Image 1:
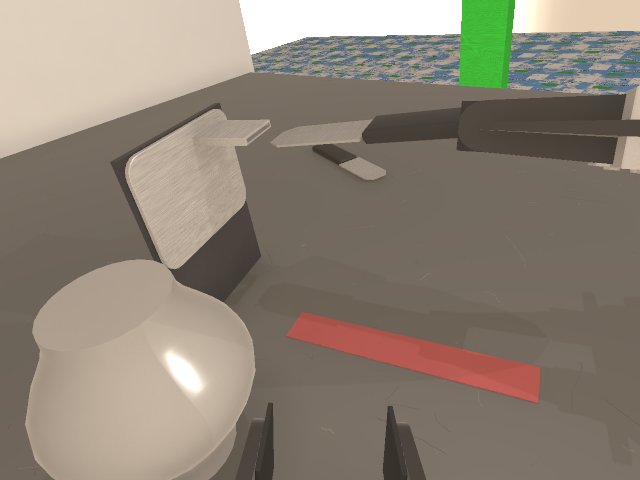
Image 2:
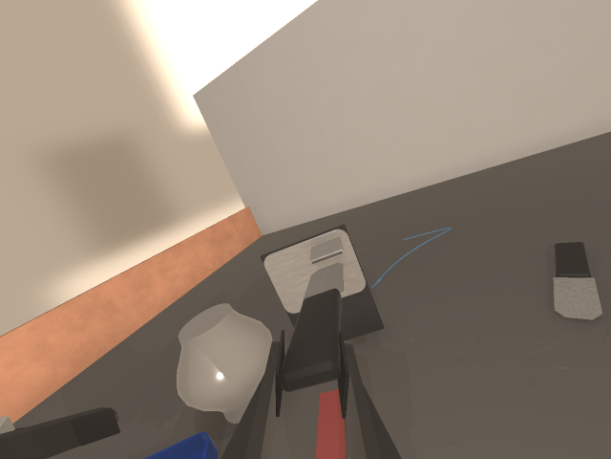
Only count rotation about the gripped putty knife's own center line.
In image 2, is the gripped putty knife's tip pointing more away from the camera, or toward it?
Away

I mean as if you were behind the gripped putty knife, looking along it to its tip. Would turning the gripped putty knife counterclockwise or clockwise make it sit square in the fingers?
Clockwise

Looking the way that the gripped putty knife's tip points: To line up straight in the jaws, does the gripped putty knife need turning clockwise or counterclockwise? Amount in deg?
Clockwise, 25°

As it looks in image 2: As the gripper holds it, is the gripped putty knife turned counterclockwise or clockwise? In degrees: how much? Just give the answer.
Counterclockwise, 25°
